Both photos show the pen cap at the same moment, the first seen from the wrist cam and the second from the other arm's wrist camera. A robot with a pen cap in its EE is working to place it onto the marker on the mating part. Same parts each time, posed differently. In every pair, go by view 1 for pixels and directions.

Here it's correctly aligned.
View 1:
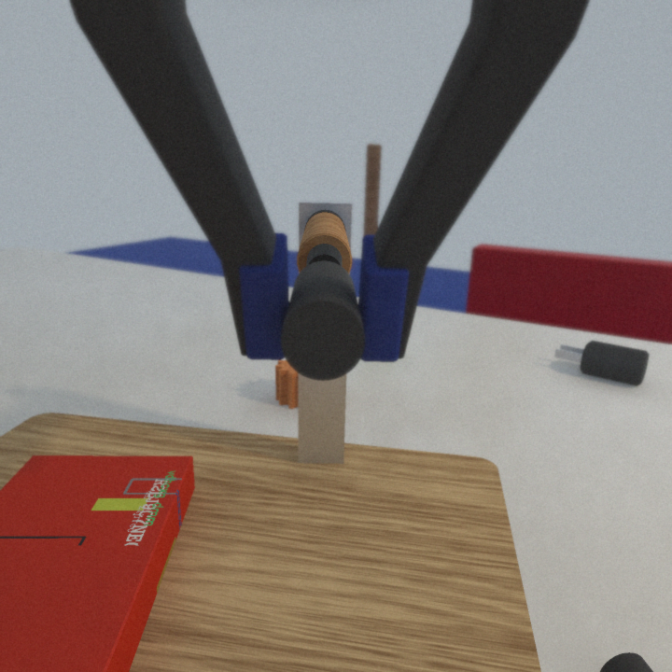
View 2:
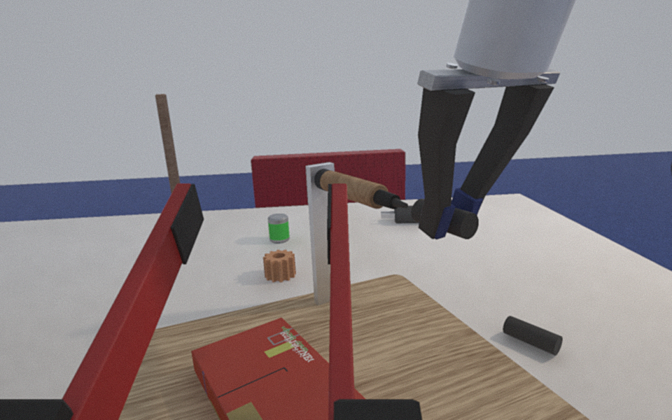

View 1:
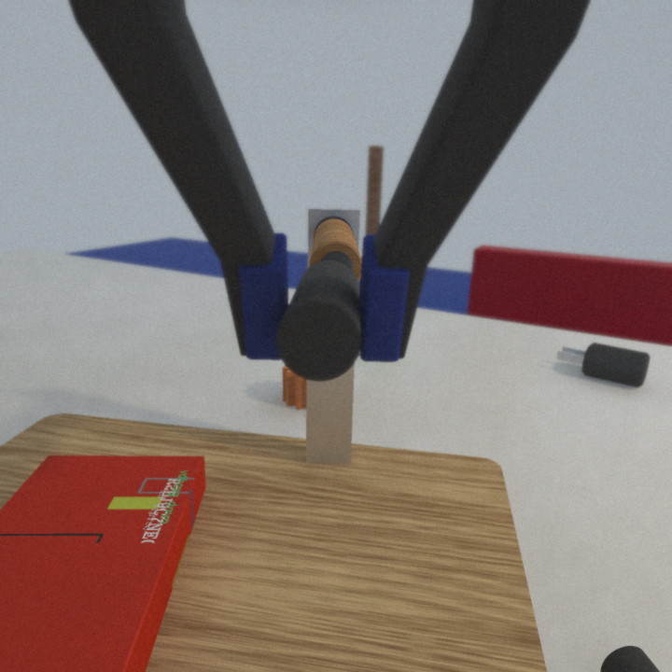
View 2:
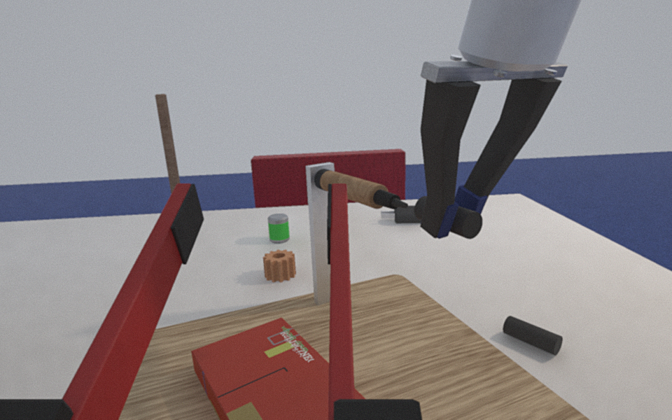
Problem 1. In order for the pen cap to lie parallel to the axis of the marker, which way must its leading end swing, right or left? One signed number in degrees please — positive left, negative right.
3
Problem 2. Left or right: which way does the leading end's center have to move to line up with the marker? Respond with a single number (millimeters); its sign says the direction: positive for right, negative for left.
2.2
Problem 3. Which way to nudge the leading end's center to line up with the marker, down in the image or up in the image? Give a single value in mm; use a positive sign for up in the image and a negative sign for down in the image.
-3.2
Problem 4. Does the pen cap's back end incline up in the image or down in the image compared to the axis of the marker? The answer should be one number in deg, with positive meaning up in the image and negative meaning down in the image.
-1
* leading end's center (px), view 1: (329, 290)
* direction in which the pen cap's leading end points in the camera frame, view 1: [0.04, -0.32, 0.95]

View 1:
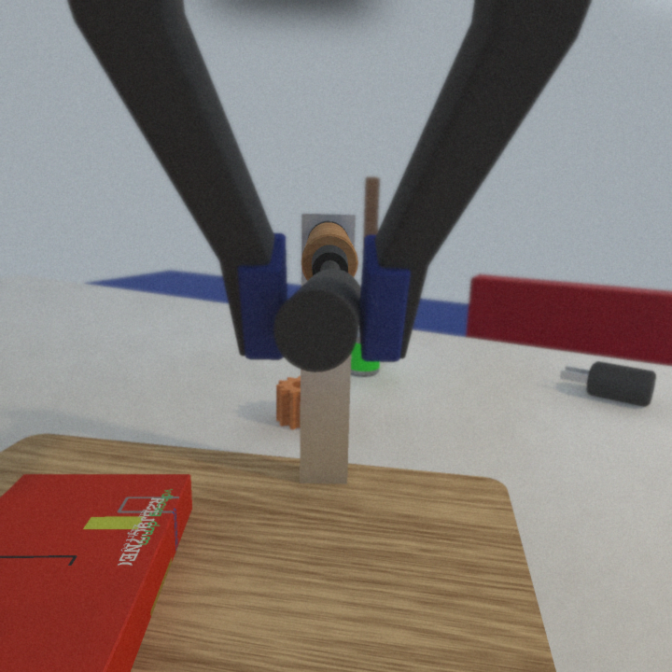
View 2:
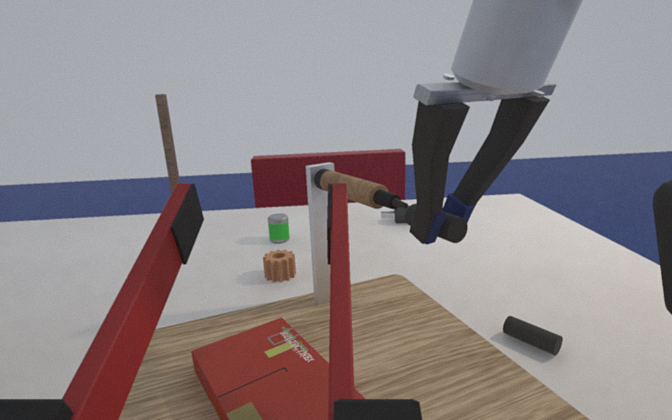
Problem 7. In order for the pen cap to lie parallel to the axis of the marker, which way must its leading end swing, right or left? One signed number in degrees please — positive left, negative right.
5
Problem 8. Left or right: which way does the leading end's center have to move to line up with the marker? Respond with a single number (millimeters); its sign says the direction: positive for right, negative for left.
-0.5
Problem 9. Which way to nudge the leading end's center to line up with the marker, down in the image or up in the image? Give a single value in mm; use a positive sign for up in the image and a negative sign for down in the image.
4.3
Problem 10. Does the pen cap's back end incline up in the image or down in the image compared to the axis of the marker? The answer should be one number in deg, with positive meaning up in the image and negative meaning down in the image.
2
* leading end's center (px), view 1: (332, 299)
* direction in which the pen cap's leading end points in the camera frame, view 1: [0.08, -0.22, 0.97]
